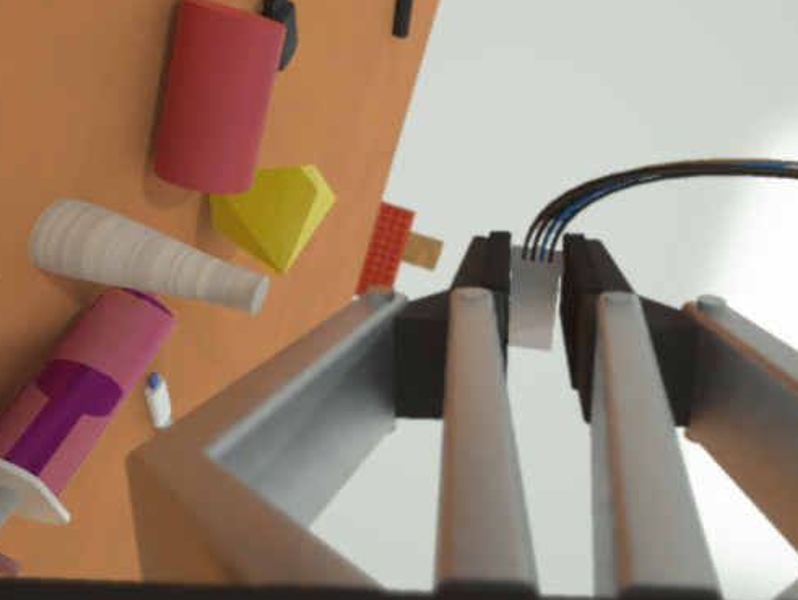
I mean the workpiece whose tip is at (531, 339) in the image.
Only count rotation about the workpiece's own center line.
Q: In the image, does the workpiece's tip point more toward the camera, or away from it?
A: Away
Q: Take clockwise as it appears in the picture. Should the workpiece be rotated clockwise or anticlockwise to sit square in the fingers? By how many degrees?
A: 7° anticlockwise
